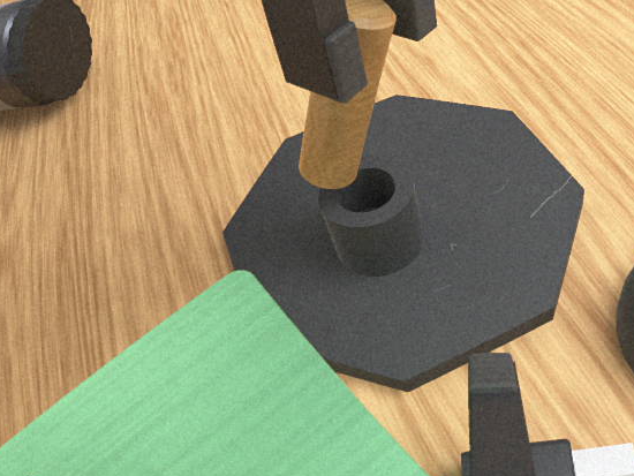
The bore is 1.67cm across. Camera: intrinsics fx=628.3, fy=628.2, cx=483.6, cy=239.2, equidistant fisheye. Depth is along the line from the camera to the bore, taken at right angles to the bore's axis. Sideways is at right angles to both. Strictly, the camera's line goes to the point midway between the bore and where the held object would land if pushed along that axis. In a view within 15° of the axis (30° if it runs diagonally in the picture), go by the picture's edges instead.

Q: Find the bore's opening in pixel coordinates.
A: [365, 189]
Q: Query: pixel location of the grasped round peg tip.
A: [327, 173]
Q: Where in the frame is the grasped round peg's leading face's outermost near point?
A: [331, 189]
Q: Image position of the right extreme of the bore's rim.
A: [394, 180]
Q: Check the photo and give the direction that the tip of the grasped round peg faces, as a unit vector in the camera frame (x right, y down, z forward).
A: [-0.31, 0.67, 0.68]
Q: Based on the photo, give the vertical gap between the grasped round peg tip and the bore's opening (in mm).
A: 7.4 mm
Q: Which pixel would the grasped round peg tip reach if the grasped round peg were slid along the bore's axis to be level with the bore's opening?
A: [333, 191]
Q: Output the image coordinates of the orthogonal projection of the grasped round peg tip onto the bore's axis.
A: [360, 170]
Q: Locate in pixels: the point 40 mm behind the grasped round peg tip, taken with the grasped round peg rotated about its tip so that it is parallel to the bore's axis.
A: [288, 48]
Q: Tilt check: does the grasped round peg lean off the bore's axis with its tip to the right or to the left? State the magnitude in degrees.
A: left, 21°
